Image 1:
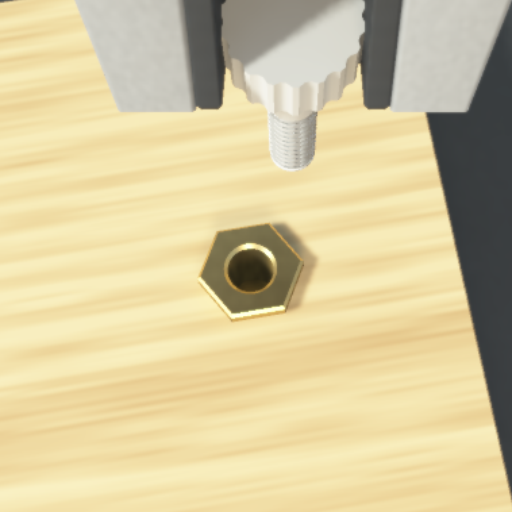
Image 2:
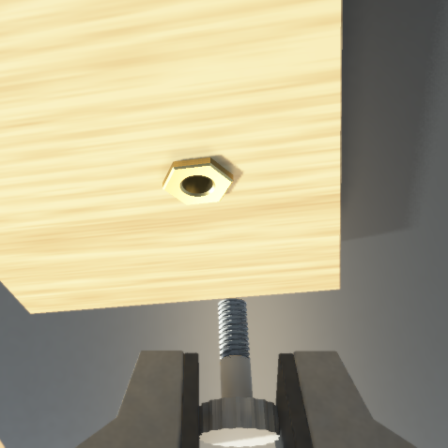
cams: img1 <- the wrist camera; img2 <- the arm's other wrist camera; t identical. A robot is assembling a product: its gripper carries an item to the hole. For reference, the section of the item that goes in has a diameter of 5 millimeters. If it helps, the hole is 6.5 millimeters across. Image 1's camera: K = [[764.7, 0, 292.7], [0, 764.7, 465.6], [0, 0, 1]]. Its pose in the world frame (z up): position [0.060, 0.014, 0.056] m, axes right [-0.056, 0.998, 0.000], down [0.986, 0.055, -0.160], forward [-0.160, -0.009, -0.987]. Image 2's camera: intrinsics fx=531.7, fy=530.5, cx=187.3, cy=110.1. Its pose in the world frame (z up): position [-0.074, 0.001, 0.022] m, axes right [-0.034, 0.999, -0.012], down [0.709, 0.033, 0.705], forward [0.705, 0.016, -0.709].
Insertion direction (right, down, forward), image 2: [0.01, -0.70, 0.71]
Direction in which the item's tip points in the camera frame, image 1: [0.00, 0.12, 0.99]
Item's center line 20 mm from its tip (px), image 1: (292, 19)
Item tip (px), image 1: (292, 150)
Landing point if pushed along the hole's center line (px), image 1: (292, 256)
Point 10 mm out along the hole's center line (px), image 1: (246, 236)
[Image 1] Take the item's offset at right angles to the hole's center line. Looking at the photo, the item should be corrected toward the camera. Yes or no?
Yes
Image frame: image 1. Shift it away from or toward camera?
Toward
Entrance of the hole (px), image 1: (250, 268)
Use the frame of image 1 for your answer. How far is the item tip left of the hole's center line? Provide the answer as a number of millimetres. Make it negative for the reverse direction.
-6.0
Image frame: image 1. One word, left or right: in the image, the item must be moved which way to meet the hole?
left
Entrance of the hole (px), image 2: (197, 186)
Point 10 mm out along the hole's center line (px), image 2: (197, 227)
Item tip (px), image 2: (232, 303)
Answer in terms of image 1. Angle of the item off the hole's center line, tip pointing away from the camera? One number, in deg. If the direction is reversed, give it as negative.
2
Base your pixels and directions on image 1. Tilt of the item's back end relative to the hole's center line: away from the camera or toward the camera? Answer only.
Toward
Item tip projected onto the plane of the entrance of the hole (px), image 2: (226, 180)
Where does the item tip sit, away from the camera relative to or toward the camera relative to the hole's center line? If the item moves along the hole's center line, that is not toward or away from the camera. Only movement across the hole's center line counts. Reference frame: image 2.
Toward
